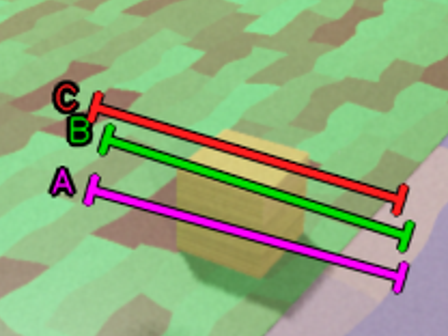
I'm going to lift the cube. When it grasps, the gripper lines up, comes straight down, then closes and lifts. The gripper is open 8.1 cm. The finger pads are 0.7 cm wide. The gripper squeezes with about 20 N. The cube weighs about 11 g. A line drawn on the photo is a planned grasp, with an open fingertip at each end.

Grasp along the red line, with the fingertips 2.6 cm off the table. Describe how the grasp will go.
The fingers miss it, and close on air.
